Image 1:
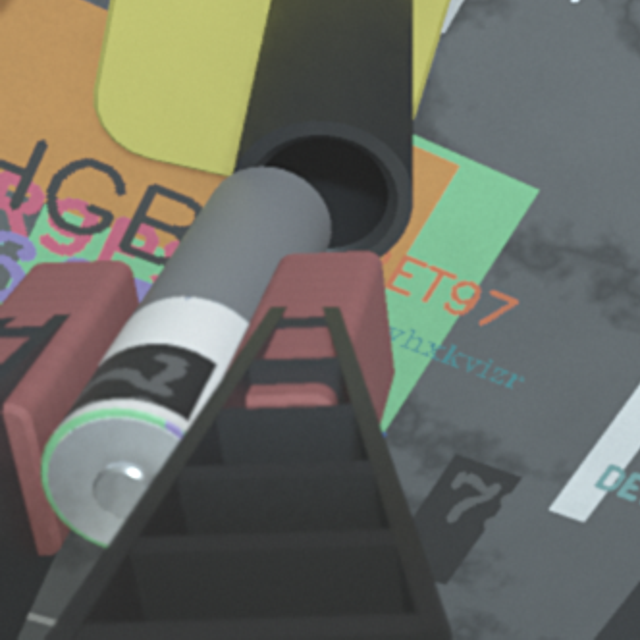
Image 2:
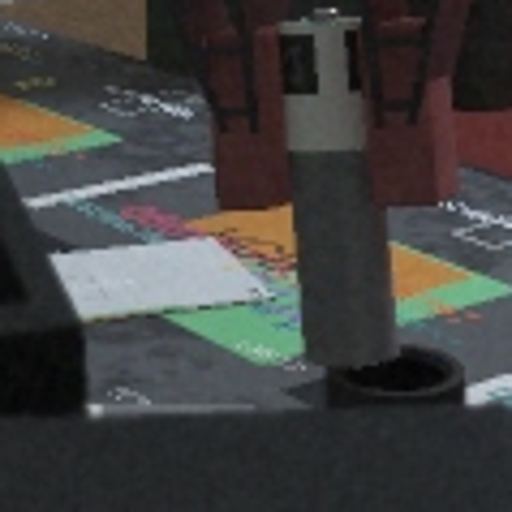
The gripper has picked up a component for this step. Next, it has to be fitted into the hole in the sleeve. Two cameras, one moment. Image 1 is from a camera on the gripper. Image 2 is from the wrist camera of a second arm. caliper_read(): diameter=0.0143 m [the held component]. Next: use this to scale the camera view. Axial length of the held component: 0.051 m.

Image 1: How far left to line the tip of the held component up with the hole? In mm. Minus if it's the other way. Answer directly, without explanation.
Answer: -6
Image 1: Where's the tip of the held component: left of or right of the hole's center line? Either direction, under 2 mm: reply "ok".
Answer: Left
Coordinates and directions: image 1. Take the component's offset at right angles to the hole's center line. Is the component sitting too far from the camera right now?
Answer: Yes
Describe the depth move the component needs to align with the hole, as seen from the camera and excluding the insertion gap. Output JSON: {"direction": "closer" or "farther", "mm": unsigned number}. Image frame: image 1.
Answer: {"direction": "closer", "mm": 3}
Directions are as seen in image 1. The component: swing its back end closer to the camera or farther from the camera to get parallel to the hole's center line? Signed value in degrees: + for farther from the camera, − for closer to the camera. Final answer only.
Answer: 6
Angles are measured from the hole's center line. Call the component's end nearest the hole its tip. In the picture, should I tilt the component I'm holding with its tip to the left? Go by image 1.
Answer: Yes
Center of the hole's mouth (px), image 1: [322, 200]
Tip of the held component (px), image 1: [269, 223]
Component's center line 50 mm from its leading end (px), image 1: [127, 485]
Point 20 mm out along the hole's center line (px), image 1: [311, 302]
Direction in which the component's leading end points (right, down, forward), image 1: [0.00, -0.40, 0.92]
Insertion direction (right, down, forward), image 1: [-0.13, -0.51, 0.85]
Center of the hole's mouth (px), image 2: [394, 368]
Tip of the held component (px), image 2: [351, 358]
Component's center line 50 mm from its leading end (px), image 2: [323, 20]
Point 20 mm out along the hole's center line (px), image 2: [393, 236]
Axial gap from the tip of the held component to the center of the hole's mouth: 1 mm
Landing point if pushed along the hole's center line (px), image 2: [352, 366]
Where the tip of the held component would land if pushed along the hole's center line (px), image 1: [270, 216]
